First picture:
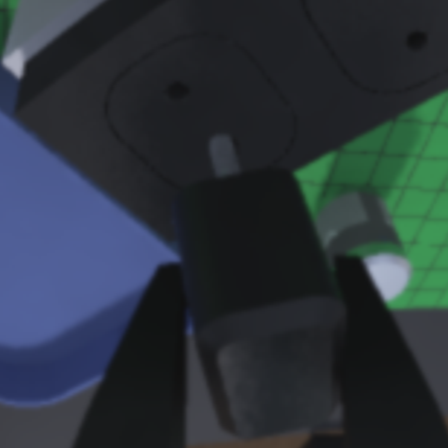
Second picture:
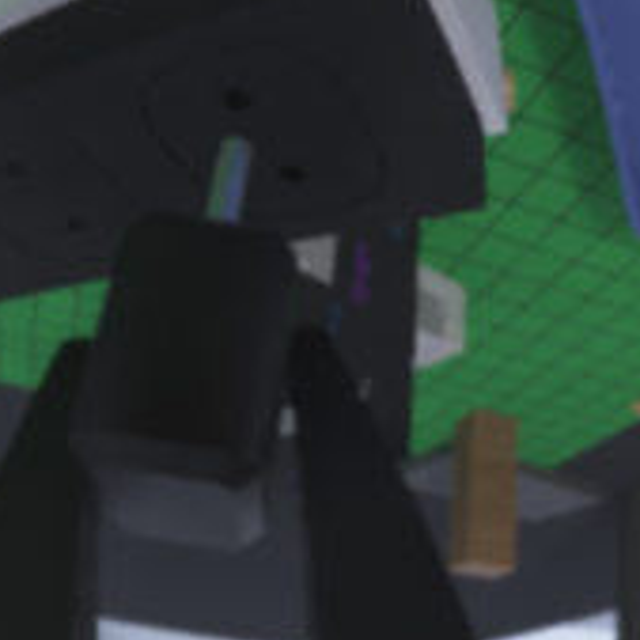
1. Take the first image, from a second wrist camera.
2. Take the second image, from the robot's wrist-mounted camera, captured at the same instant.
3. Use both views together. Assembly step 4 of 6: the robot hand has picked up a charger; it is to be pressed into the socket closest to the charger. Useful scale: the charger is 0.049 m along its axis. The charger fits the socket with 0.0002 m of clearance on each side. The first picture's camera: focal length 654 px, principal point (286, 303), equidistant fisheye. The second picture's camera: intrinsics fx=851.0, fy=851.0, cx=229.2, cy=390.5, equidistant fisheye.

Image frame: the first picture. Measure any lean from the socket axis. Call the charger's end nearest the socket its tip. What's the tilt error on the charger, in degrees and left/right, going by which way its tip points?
2.2° left
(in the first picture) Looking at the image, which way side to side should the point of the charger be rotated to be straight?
Right
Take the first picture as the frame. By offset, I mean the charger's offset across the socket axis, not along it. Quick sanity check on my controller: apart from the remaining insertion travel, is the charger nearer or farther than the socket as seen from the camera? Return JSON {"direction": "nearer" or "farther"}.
{"direction": "farther"}
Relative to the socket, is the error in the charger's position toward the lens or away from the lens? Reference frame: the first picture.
Away from the lens
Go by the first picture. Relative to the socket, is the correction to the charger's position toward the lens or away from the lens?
Toward the lens
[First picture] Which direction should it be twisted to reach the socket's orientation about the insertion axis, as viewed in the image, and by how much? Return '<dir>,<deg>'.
counterclockwise,27.4
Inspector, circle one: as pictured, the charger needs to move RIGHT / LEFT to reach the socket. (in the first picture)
Left
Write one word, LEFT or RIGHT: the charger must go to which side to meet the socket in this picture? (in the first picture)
LEFT
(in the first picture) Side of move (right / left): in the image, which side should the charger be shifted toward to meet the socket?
Left
